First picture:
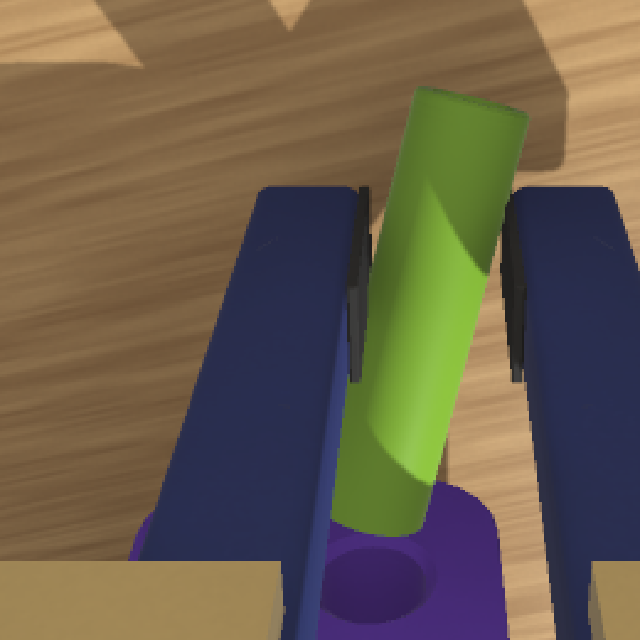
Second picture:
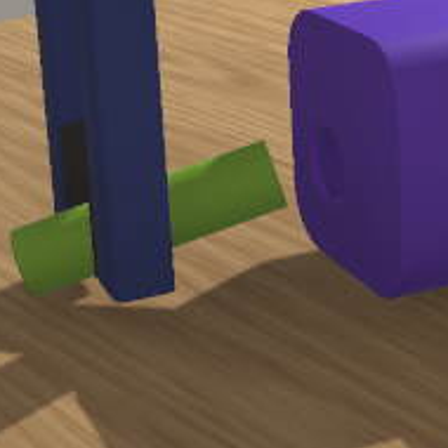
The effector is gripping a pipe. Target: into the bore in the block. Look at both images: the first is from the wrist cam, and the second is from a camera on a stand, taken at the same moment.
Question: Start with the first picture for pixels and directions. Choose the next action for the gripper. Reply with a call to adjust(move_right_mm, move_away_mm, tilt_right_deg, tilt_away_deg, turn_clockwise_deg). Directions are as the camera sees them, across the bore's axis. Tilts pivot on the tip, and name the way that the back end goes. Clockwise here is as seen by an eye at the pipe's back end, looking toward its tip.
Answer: adjust(0.0, 0.0, -15, -15, 0)
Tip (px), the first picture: (369, 509)
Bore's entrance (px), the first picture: (371, 575)
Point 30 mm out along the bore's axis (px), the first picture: (365, 377)
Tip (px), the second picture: (275, 173)
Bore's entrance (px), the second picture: (326, 163)
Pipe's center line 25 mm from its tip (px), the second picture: (152, 217)
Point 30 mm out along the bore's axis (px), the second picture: (180, 190)
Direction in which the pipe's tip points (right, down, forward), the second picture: [0.94, -0.34, 0.01]
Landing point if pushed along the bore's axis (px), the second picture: (325, 163)
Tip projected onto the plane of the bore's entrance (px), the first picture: (371, 575)

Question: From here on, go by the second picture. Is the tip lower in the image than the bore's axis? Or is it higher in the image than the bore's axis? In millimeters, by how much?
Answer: 0.0 mm
